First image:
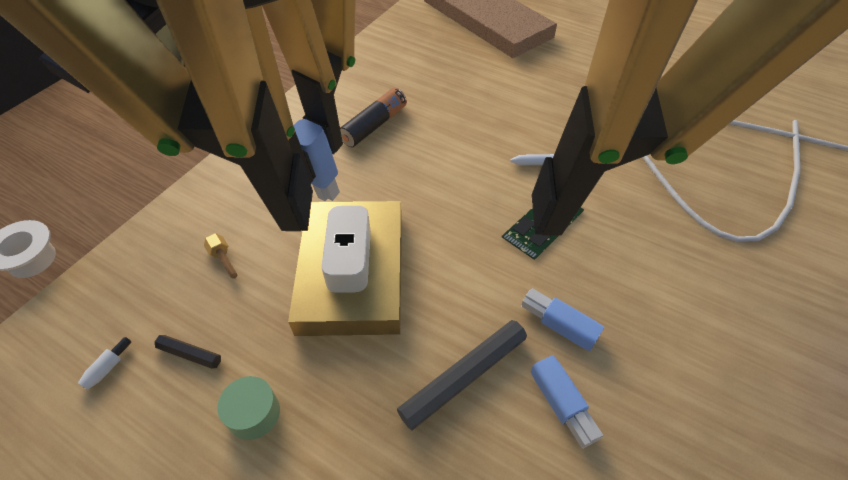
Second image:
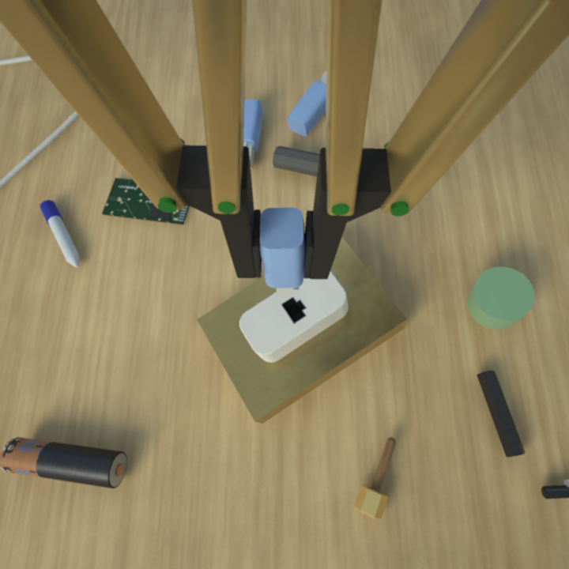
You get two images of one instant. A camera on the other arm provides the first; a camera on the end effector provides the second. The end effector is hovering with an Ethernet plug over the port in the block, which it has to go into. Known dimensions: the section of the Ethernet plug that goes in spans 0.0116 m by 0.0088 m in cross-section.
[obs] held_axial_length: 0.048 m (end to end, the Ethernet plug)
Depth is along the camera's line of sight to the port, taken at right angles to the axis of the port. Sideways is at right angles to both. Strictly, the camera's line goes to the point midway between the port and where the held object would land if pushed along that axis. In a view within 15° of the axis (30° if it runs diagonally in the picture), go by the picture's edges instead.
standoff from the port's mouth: 42.6 mm
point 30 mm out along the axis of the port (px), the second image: [283, 289]
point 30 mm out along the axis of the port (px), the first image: [337, 205]
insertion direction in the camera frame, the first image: [0.00, 0.61, 0.79]
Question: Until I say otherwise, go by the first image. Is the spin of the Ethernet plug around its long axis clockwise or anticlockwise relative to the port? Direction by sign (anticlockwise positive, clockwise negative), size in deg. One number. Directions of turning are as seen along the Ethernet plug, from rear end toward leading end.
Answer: -32
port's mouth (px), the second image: [293, 310]
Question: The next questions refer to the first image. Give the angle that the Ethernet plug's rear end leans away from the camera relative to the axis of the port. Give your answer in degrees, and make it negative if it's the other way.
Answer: -6
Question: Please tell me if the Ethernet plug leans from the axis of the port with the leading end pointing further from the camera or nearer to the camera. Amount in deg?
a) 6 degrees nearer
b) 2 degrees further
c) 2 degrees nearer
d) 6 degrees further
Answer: d
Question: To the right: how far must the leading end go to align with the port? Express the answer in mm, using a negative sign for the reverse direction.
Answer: 3.8
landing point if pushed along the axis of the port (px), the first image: [338, 240]
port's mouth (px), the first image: [344, 238]
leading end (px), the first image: [327, 192]
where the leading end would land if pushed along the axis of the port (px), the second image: [300, 313]
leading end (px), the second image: [285, 284]
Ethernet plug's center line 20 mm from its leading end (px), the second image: [284, 264]
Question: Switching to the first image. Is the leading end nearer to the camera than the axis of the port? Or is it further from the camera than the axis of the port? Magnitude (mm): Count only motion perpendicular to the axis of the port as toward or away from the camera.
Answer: 0.7 mm nearer
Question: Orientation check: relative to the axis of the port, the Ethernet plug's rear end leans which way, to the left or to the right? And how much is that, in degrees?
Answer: 5 degrees left
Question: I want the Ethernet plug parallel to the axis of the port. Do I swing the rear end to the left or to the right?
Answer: right
